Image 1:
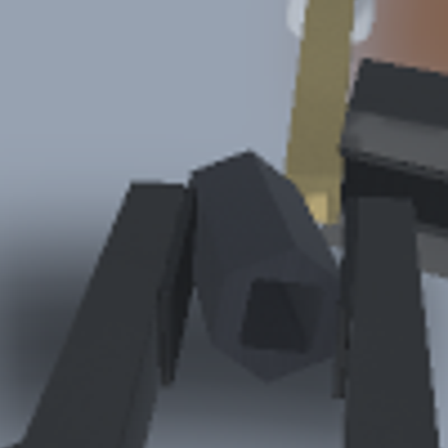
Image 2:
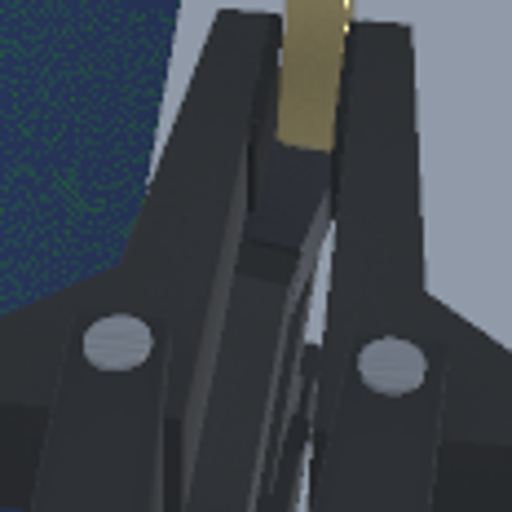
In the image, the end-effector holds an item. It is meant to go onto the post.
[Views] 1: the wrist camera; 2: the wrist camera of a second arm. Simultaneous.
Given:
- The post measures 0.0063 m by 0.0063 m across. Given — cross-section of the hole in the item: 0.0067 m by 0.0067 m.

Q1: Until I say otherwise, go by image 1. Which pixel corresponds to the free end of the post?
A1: (310, 207)

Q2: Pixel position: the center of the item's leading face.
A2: (237, 206)

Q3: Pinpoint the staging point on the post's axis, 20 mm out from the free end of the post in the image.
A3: (297, 334)

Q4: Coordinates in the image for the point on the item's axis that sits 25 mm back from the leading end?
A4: (278, 309)

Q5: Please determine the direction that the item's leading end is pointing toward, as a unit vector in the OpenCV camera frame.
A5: [-0.23, -0.32, 0.92]

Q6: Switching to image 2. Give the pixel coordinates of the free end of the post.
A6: (310, 139)

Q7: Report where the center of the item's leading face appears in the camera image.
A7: (314, 120)

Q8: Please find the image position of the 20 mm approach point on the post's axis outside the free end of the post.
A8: (298, 294)

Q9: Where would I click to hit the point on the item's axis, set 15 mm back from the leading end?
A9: (263, 236)

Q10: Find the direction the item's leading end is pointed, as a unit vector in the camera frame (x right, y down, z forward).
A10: [0.39, -0.91, -0.16]

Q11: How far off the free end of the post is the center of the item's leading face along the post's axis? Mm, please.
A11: 2.1 mm

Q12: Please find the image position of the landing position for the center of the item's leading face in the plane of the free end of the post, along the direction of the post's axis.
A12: (315, 103)

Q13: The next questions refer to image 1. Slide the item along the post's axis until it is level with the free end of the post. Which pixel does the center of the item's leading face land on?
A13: (239, 194)

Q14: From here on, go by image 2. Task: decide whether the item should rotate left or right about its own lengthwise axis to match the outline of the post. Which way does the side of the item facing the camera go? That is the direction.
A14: Left

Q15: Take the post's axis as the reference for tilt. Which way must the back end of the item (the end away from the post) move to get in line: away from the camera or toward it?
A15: Away from the camera

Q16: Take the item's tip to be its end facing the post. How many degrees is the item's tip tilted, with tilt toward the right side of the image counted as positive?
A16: 18°

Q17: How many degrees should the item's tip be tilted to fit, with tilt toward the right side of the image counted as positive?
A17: -18°

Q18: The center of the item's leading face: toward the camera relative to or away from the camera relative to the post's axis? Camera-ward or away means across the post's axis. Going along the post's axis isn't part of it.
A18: Away
